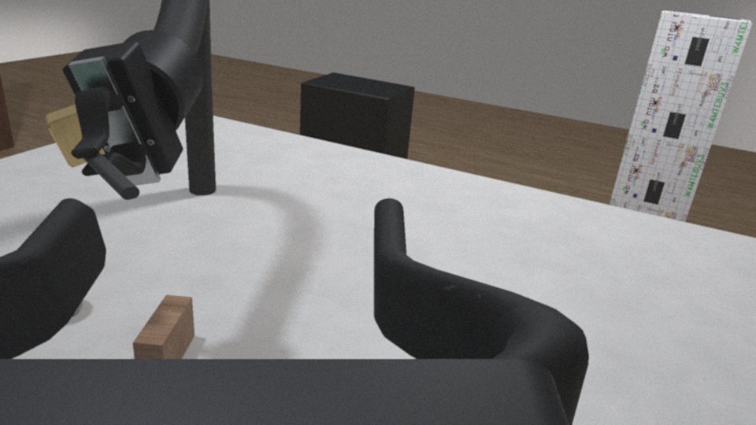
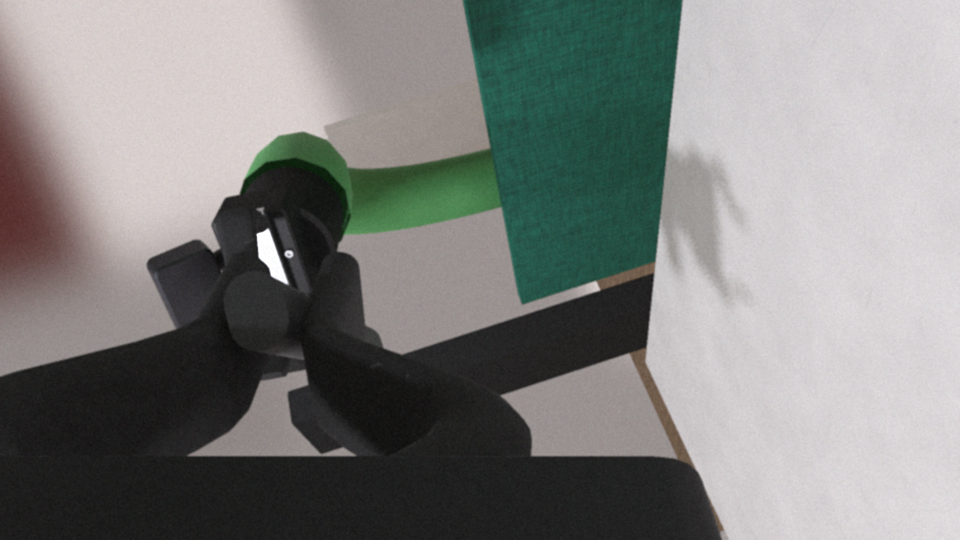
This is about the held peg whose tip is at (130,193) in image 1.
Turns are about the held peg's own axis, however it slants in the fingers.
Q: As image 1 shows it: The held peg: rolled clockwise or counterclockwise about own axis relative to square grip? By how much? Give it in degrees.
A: 17.9° clockwise
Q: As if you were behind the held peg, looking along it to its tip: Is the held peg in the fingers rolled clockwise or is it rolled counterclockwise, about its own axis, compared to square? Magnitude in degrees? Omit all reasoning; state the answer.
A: 17.9° counterclockwise
